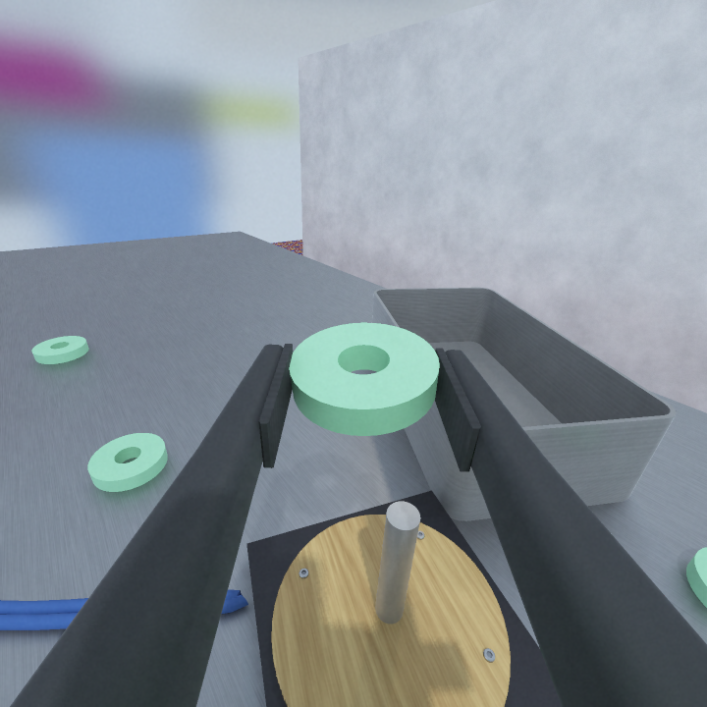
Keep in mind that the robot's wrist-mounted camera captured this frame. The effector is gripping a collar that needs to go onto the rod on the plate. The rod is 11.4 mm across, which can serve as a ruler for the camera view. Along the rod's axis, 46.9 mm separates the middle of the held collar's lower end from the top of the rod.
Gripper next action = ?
Swing the collar's back end 3° to the right and 6° further from the camera, pivoting on its lower end. Shift the collar 0.0165 m to the right and 0.0048 m nearer to the camera. Then push it straight on.
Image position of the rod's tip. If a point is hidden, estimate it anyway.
(403, 515)
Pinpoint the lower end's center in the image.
(364, 384)
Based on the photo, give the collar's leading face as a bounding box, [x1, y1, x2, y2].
[293, 346, 435, 436]
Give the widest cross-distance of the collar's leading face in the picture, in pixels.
143
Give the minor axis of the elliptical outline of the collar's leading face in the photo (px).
90
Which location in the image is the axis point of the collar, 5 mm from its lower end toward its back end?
(363, 370)
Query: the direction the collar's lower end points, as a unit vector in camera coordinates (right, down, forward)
[0.02, 0.83, 0.56]
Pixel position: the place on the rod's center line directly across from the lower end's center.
(421, 400)
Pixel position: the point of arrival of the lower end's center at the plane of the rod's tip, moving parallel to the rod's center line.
(356, 496)
